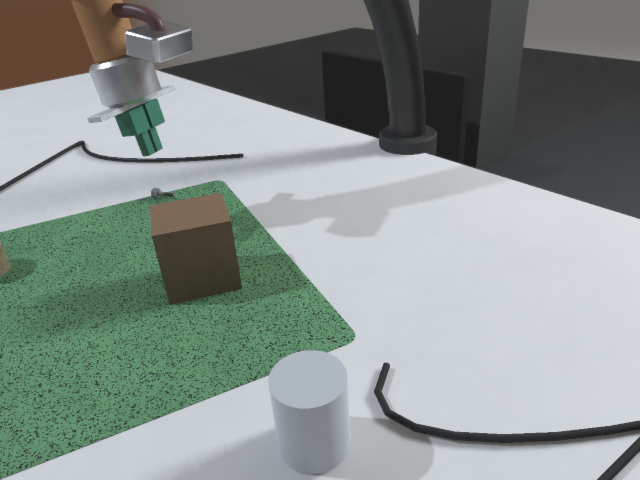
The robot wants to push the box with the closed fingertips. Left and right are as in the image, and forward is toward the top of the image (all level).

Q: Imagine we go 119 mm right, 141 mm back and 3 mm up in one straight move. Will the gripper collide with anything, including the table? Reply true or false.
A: false
